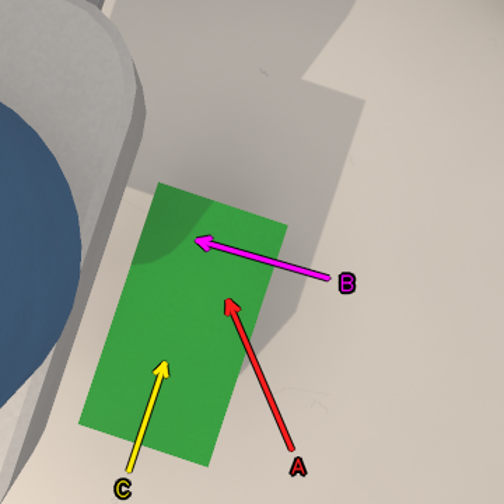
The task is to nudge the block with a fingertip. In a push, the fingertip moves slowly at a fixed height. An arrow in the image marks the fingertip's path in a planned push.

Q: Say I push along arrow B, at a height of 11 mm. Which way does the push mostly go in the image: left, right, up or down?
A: left

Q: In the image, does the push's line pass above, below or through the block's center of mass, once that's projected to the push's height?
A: Above it

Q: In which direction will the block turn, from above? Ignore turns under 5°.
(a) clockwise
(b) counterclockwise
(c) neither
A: b
